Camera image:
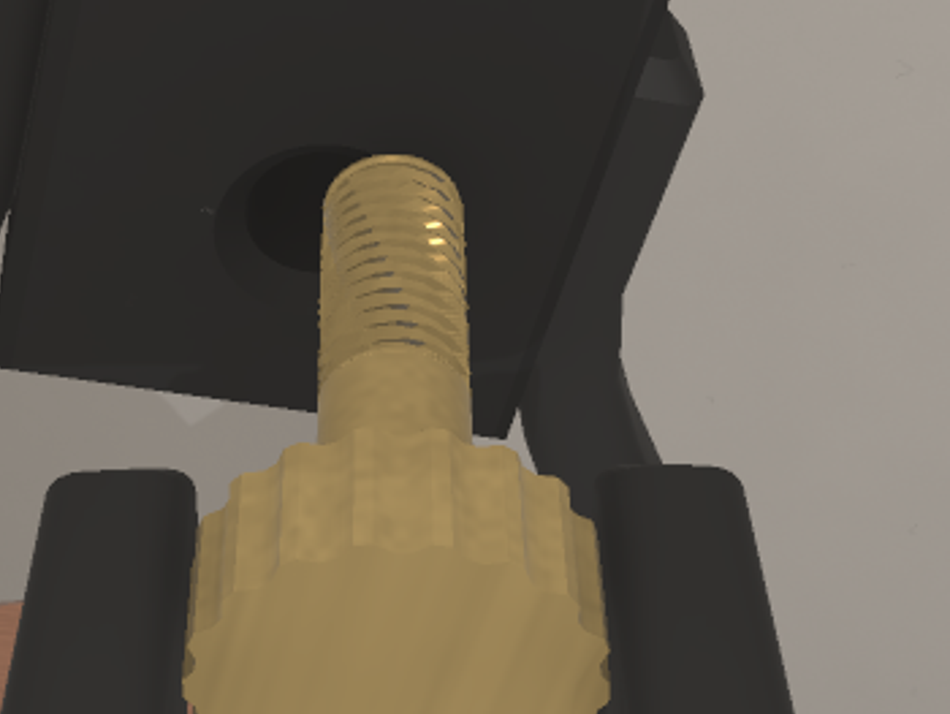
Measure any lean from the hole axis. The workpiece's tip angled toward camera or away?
toward

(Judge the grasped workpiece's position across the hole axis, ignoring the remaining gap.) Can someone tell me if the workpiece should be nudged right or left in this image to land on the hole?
It should be nudged left.

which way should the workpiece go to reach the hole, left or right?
left

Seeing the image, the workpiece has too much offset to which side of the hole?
The right

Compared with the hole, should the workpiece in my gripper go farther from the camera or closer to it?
It should go farther from the camera.

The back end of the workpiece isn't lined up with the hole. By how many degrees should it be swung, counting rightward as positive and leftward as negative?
+3°
